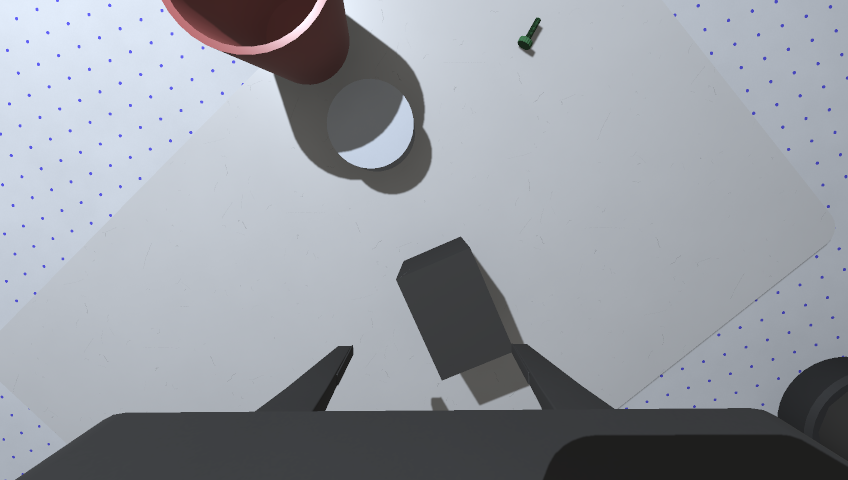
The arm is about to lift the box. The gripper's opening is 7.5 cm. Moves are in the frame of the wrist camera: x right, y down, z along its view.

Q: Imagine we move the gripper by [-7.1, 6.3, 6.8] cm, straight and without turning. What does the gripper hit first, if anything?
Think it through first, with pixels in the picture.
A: Path of the gripper's tip: [432, 348] to [323, 411]
Height above the table: 9.4 cm to 3.5 cm
Nothing is in the way.
Answer: Nothing
